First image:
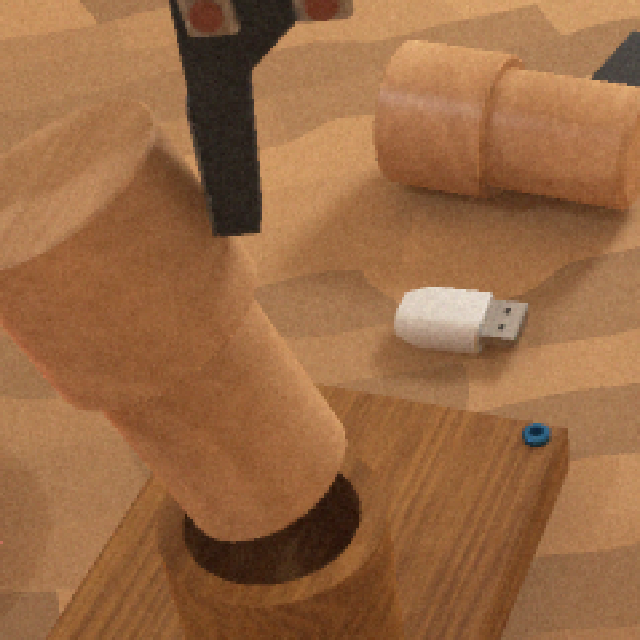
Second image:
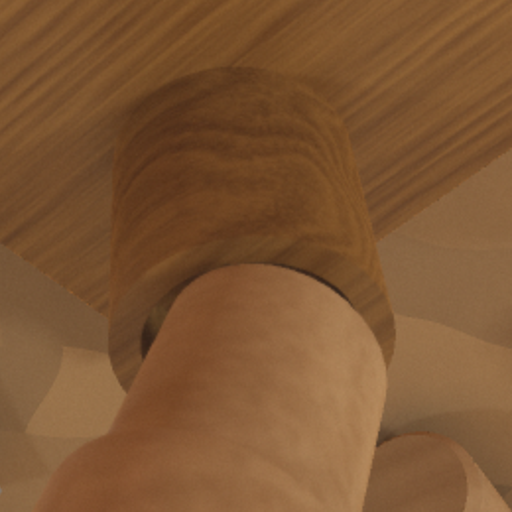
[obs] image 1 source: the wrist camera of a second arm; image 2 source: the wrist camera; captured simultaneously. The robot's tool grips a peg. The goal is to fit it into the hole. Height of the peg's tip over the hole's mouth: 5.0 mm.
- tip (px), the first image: [273, 479]
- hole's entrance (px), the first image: [271, 518]
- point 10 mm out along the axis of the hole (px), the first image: [262, 477]
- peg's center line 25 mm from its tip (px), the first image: [198, 381]
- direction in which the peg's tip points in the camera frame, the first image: [0.44, 0.61, 0.65]
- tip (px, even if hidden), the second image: [275, 354]
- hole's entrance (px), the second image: [251, 344]
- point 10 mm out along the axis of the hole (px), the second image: [257, 403]
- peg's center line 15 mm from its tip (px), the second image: [248, 429]
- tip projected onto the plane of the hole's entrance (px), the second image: [271, 326]
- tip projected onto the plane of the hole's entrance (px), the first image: [277, 499]
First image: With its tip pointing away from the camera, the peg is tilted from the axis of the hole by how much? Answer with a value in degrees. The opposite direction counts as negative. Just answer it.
-5
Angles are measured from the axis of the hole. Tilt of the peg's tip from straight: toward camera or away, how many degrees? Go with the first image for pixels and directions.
Toward, 5°
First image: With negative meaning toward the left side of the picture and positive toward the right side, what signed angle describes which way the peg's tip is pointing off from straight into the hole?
+21°
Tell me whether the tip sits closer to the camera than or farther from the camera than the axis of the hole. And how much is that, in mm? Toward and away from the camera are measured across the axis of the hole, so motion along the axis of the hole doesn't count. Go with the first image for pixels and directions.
4 mm farther
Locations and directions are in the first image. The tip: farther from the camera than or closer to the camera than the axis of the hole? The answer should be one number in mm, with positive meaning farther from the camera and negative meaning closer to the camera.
+4
